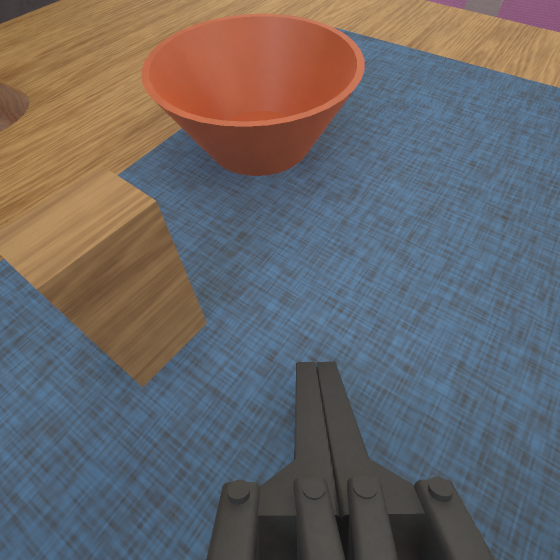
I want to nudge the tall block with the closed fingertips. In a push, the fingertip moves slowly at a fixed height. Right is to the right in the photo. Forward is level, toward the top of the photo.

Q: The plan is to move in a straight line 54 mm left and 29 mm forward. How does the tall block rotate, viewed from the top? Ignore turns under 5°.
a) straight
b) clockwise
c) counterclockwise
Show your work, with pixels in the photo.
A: The push goes from (315, 383) to (174, 310).
In the photo, it goes mostly left.
The center of mass is at (125, 292). Projected to the push's height, it's at (151, 328).
The push's line passes above the center of mass.
Pushing left, above the center of mass, turns it counterclockwise.
Answer: c
